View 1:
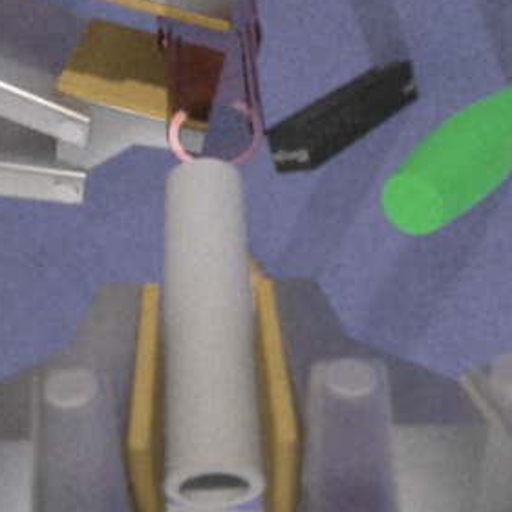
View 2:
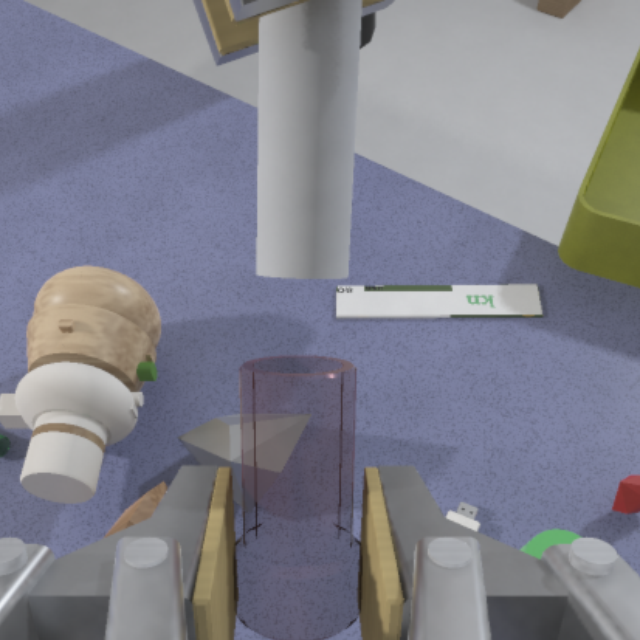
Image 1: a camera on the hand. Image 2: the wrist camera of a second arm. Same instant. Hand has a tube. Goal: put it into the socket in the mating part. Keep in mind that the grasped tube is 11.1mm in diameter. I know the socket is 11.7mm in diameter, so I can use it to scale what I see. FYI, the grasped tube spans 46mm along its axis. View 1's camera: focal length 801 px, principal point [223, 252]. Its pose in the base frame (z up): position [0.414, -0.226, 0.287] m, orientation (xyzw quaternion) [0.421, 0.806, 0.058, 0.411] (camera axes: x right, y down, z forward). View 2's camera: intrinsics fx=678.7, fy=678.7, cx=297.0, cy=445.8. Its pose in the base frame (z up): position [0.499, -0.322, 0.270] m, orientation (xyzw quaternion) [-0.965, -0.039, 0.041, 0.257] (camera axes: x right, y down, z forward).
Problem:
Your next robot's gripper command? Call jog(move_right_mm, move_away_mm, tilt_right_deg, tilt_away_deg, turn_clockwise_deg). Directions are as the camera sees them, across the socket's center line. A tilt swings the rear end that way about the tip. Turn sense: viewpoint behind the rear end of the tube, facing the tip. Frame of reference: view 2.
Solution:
jog(-0.5, 2.1, -2, 0, 0)
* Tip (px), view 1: [204, 186]
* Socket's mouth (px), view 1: [216, 135]
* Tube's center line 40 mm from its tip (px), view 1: [212, 440]
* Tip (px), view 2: [302, 275]
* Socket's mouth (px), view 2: [297, 364]
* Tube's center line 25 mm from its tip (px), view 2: [309, 41]
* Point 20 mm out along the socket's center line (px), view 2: [297, 199]
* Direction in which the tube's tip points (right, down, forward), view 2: [-0.03, 0.95, 0.30]
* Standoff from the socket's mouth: 11.3 mm
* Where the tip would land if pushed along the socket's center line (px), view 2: [302, 367]
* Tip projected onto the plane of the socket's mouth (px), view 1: [202, 136]
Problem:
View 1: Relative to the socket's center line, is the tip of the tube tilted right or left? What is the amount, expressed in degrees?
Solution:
Right, 1°
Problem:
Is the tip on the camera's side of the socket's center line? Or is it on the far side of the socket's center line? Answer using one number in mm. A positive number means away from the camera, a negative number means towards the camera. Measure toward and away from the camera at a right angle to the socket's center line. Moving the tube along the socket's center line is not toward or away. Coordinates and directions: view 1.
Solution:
0.0
